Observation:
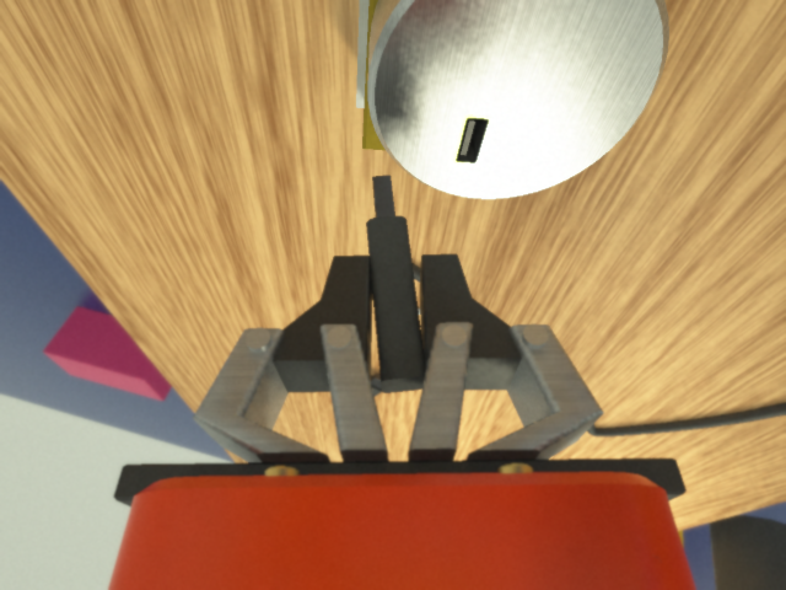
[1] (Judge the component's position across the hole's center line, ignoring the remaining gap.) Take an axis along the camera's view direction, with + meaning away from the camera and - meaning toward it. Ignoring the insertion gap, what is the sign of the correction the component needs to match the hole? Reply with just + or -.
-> -
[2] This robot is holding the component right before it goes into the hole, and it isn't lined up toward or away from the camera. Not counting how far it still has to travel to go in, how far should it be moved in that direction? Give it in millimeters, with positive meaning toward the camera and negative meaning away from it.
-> +10 mm
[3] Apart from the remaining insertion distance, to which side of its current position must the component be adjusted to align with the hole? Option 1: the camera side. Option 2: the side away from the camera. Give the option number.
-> 1
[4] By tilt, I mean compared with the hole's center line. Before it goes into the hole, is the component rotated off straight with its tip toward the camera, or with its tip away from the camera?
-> It's rotated with its tip toward the camera.
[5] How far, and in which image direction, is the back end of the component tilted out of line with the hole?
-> 4° to the right
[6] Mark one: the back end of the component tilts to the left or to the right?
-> right
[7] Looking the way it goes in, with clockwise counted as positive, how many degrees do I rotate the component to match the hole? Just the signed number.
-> +6
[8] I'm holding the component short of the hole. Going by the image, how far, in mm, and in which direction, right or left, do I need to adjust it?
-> 22 mm, right
